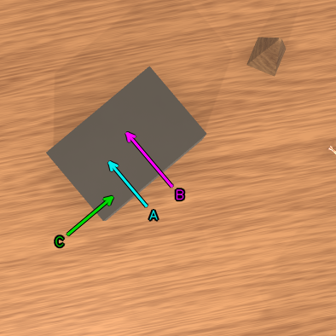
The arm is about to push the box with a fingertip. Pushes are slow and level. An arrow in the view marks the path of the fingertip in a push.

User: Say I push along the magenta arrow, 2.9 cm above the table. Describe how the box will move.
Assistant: It slides, and turns counterclockwise by about 15° (seen from above).
